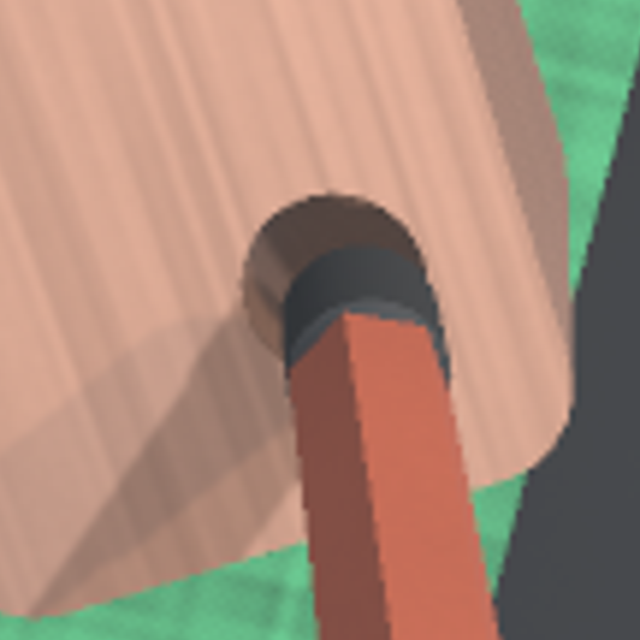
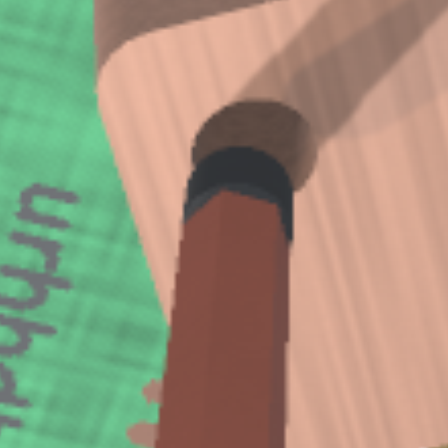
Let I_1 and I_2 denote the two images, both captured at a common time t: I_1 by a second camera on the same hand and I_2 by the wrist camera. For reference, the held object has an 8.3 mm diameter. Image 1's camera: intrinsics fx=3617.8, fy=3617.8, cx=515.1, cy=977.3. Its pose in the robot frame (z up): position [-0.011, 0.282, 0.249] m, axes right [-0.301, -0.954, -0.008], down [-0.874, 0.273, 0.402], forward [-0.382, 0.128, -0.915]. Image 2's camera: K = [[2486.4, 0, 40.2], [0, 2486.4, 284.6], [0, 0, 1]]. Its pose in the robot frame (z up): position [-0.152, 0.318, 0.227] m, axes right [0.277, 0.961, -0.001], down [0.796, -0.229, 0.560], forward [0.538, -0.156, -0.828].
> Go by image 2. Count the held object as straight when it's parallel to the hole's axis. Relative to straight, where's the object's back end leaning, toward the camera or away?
It's leaning toward the camera.
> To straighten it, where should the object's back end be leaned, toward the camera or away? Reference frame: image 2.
It should be leaned away from the camera.
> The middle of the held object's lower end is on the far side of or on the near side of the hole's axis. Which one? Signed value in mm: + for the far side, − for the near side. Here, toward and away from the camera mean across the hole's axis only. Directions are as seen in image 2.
-0.4
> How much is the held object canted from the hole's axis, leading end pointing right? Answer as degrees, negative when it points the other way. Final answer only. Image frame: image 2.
4
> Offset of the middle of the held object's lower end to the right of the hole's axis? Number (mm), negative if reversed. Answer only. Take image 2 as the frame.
-1.5
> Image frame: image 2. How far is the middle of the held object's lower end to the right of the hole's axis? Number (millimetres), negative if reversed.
-1.5
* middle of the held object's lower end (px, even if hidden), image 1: (359, 314)
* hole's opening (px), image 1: (334, 287)
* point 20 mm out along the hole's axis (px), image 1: (312, 382)
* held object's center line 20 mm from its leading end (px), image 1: (384, 476)
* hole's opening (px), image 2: (254, 153)
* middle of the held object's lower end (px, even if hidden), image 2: (239, 191)
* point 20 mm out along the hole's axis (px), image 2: (274, 296)
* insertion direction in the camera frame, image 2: [0.00, -0.56, 0.83]
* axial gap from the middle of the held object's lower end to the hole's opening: 5.7 mm
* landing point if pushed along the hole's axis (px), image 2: (234, 152)
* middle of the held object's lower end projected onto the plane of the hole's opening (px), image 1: (364, 289)
